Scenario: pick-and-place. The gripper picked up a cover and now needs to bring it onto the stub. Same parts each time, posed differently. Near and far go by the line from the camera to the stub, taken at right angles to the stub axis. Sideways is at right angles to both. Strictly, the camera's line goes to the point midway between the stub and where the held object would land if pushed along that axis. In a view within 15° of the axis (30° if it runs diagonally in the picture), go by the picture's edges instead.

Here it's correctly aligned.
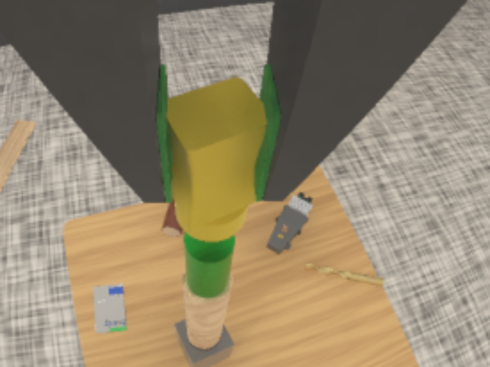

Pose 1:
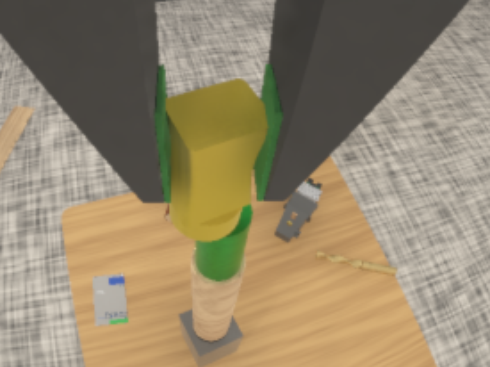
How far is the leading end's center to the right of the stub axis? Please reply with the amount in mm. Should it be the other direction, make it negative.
-6
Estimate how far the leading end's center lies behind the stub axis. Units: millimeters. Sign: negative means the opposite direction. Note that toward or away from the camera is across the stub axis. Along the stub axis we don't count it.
-1
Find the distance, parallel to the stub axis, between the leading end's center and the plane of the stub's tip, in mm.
1 mm

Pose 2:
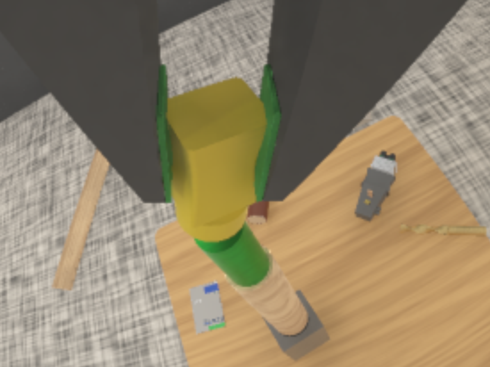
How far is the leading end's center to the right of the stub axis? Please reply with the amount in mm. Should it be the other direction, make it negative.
2
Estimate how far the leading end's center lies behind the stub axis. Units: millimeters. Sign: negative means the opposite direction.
-1
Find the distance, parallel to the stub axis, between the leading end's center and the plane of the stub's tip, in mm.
13 mm

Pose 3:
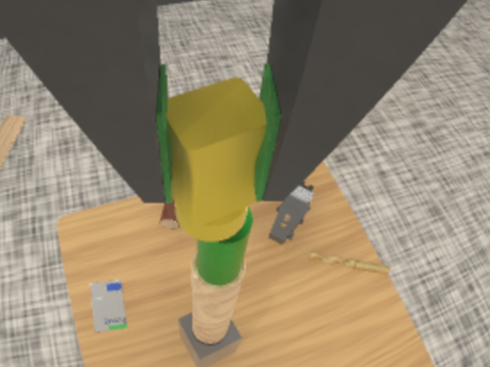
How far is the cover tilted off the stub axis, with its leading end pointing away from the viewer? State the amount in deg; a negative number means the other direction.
0
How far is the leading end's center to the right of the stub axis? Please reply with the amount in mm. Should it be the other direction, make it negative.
-5
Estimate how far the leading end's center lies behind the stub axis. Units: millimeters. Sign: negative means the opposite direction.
-1
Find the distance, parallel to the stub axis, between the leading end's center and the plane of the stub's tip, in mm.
6 mm

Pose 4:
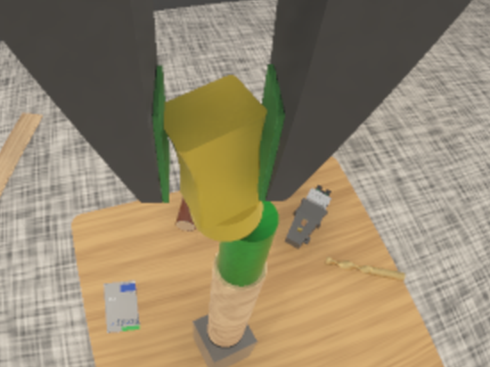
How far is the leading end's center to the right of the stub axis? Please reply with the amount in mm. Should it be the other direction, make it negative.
-8
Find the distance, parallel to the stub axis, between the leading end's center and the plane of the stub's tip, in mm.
4 mm
